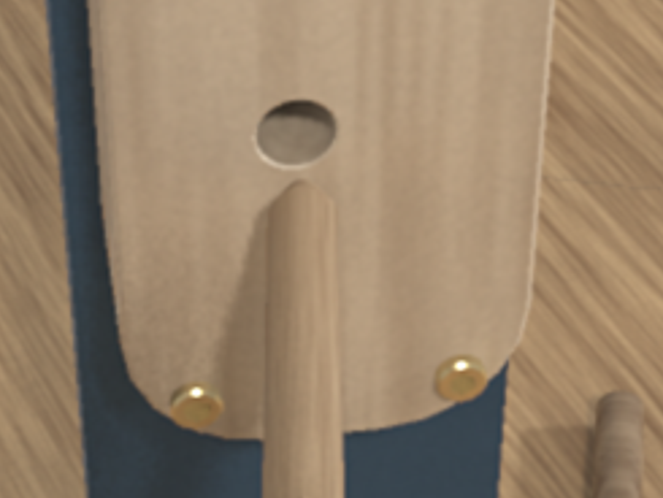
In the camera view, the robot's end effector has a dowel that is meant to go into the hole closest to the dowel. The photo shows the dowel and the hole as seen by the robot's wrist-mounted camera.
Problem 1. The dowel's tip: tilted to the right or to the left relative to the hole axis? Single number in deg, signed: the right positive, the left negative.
8.4
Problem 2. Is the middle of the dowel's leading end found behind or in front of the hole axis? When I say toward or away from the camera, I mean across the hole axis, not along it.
Behind
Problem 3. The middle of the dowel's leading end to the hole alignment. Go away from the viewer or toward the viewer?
Toward
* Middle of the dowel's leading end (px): (303, 189)
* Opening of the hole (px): (296, 134)
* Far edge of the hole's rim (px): (304, 165)
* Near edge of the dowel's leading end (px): (300, 178)
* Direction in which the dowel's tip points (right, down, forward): [0.00, -0.66, 0.75]
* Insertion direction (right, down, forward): [-0.15, -0.65, 0.75]
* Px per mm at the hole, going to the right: 13.8
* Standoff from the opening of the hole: 2.5 mm
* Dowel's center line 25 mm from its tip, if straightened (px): (360, 425)
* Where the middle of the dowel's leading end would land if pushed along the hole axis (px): (298, 169)
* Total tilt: 8.5°
